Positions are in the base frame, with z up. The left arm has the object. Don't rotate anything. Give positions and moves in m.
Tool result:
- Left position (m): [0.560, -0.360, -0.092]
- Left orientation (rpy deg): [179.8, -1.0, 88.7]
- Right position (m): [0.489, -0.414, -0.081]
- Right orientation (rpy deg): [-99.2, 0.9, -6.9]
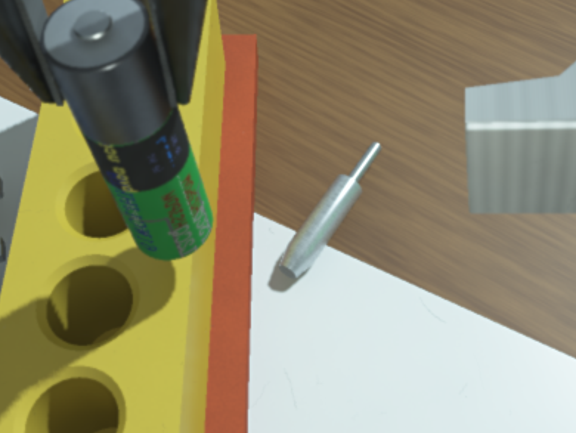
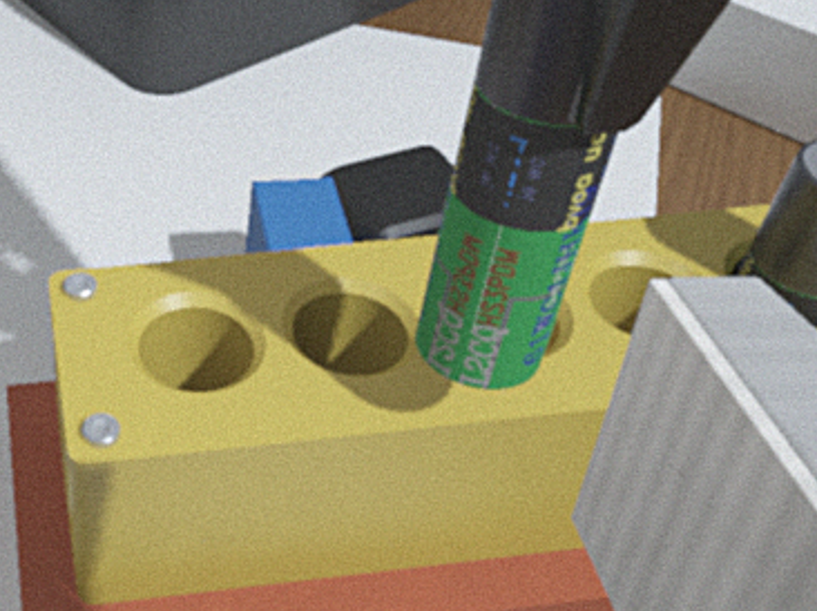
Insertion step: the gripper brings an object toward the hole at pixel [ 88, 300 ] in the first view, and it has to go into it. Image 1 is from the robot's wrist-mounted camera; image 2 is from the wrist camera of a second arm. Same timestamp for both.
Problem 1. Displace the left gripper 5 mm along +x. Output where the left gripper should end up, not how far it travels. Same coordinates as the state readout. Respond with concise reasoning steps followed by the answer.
Now at [0.560, -0.360, -0.092]
Move by [0.005, 0.000, 0.000]
x: 0.560 + 0.005 = 0.565
y: -0.360 + 0.000 = -0.360
z: -0.092 + 0.000 = -0.092
Final answer: [0.565, -0.360, -0.092]

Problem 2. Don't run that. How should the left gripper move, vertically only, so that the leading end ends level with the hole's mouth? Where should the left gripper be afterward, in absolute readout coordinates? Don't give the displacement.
[0.560, -0.360, -0.107]

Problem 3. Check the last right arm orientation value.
[-99.2, 0.9, -6.9]
